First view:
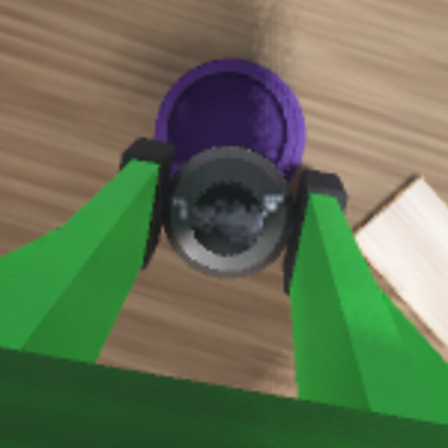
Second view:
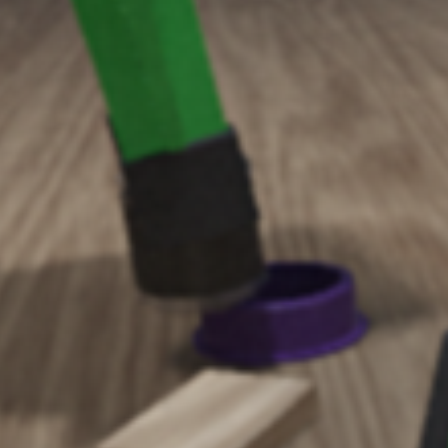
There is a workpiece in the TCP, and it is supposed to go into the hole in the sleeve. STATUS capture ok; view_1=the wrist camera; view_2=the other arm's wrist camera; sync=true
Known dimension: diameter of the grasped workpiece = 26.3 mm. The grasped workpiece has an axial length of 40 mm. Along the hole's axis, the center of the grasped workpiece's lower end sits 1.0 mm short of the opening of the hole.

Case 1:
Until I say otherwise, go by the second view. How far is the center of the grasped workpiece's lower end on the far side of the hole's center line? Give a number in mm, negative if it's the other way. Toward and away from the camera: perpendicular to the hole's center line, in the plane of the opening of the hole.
-5.7
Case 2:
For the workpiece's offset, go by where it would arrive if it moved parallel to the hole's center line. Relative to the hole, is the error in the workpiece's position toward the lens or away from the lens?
Toward the lens
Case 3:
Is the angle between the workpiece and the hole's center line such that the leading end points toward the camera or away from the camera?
away
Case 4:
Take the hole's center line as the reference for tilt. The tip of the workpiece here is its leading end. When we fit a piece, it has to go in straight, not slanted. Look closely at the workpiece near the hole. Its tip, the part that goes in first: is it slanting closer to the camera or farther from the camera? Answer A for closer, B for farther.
B
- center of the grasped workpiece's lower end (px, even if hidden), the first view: [230, 201]
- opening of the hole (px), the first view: [226, 132]
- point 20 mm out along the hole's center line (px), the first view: [219, 127]
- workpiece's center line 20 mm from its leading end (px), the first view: [229, 210]
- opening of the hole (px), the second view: [275, 282]
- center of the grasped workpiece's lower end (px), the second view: [202, 293]
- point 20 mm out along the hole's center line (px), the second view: [266, 187]
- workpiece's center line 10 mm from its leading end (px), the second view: [195, 247]
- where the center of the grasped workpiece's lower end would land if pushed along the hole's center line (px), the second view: [203, 298]
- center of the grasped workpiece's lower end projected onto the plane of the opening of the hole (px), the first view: [231, 201]
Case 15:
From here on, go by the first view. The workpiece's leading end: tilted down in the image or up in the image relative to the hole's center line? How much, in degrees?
3.1° up
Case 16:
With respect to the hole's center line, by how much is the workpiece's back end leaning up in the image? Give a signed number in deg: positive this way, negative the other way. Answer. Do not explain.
-3.1
